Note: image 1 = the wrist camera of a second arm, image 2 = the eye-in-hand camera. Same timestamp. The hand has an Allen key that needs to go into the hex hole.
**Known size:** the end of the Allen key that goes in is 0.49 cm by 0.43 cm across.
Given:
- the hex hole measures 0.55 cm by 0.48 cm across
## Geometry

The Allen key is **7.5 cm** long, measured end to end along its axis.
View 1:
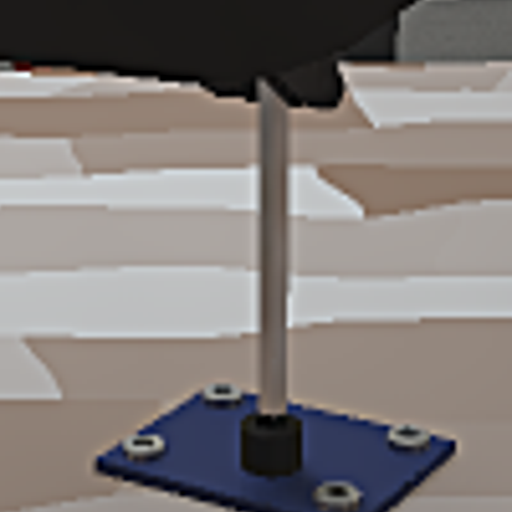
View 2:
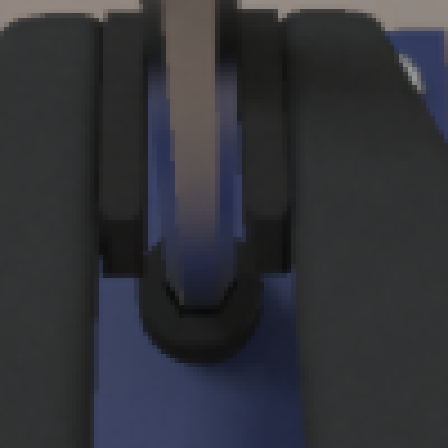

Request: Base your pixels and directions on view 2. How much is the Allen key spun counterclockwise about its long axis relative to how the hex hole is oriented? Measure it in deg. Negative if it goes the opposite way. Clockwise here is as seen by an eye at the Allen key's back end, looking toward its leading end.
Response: 0
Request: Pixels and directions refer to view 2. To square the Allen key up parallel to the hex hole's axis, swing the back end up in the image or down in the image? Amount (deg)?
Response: 0°
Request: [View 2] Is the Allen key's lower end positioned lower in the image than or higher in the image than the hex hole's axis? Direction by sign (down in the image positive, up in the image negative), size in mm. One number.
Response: 0.0
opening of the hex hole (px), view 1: (271, 422)
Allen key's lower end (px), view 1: (271, 411)
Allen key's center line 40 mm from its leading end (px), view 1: (274, 150)
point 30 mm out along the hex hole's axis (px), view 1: (273, 230)
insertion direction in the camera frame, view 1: [0.04, 0.93, 0.37]
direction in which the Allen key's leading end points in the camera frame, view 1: [0.04, 0.93, 0.37]
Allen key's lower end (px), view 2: (200, 279)
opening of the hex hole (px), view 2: (199, 285)
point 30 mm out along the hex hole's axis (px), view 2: (197, 170)
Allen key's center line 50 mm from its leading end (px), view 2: (191, 53)
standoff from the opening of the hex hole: 1.8 mm
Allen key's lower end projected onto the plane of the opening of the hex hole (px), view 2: (200, 285)
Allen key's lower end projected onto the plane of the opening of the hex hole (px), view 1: (271, 422)
